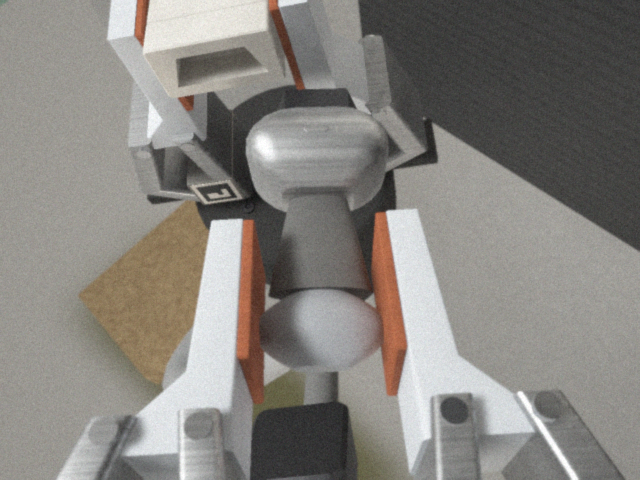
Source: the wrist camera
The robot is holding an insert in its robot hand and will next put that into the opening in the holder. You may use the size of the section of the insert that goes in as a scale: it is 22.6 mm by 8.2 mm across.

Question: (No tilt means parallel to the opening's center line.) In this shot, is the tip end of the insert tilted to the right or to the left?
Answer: It's tilted to the right.
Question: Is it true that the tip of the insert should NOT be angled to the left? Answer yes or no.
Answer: no
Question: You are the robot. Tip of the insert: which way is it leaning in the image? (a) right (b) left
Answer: a
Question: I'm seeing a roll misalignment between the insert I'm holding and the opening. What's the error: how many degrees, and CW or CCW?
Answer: 9° CW
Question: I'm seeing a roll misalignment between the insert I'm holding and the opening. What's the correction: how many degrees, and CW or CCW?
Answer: 9° CCW
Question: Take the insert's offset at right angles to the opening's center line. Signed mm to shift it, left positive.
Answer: 25.5 mm
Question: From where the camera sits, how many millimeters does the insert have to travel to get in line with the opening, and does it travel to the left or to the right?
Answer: 25.5 mm, to the left
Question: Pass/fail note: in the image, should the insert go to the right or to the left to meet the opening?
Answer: To the left
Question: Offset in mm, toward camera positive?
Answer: -10.6 mm
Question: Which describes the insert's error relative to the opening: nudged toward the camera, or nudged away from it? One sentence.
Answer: It's nudged away from the camera.
